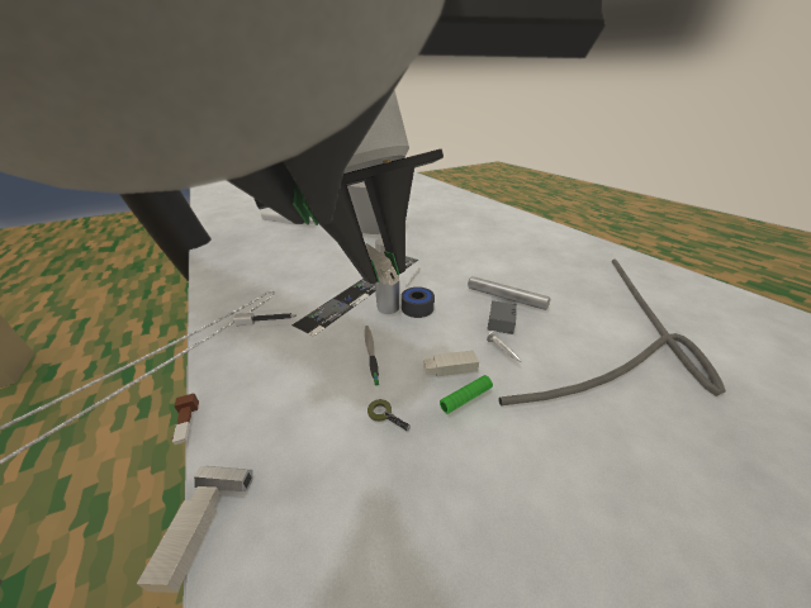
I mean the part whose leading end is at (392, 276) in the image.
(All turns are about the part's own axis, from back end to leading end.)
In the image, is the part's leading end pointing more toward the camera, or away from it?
Toward
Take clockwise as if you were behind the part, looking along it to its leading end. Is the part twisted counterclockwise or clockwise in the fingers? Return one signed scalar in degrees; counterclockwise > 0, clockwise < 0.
-13
